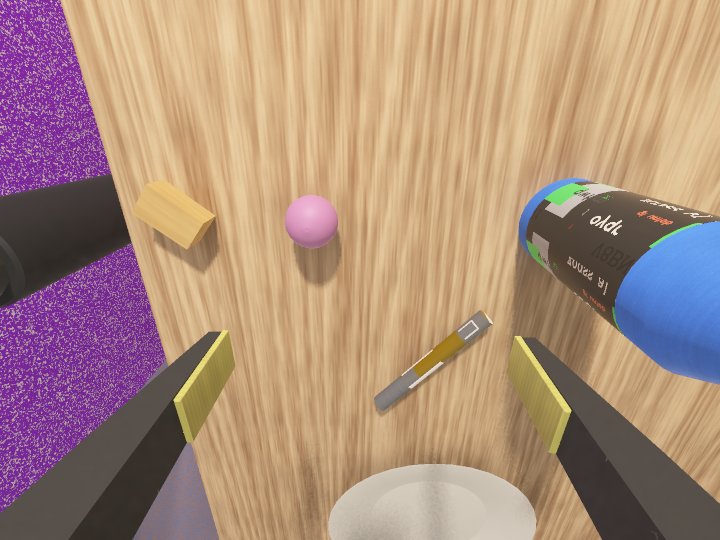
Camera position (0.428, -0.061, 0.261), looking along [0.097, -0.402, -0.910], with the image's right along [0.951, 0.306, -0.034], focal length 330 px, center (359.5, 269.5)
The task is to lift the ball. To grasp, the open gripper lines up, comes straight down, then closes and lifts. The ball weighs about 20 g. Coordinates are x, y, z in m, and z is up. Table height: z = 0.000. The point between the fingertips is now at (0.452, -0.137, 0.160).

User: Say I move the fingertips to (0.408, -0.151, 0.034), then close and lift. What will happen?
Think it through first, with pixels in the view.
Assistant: Open fingertips: (236, 240) and (379, 241)
Their height above the table: 0.034 m
Way in: clear.
The fingers overlap it by 0.005 m from their tips.
They meet a corner or a slope.
That's too steep for friction to hold.
Answer: It slips out of the fingers as they lift.
